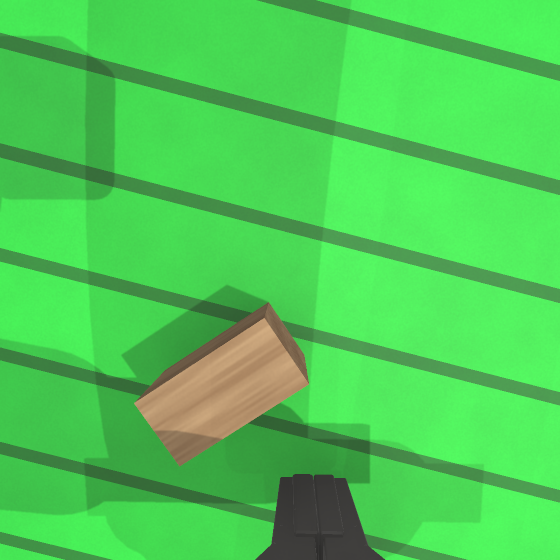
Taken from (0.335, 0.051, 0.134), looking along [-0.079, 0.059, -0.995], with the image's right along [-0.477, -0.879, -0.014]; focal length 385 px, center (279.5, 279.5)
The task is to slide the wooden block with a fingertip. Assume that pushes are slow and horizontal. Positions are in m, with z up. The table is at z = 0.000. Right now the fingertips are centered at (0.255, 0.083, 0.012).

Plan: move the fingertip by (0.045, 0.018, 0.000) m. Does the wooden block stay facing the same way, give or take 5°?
No

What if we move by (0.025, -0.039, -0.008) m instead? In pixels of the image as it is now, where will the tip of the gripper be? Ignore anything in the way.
(375, 370)

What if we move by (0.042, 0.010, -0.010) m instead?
(231, 392)

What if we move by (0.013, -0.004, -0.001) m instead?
(304, 457)
